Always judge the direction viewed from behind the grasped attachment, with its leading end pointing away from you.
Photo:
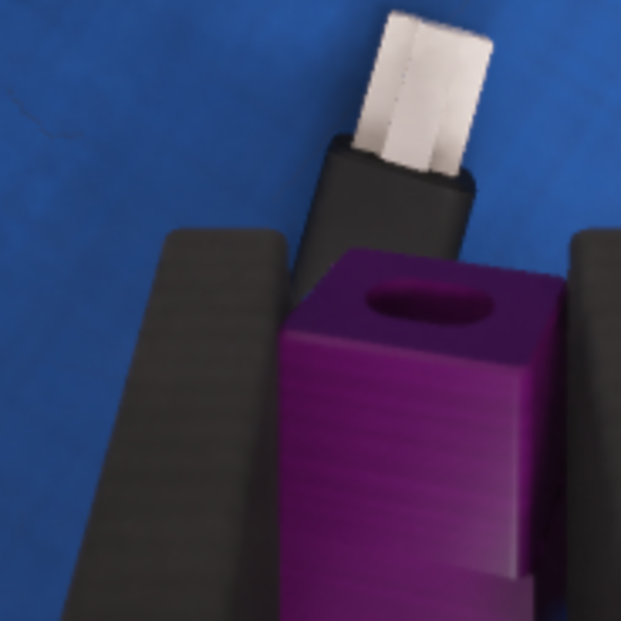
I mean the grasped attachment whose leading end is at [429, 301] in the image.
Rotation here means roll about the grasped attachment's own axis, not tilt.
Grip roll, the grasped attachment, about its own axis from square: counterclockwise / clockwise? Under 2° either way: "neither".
counterclockwise
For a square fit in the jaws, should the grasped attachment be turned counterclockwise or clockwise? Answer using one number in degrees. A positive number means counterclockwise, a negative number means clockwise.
-17
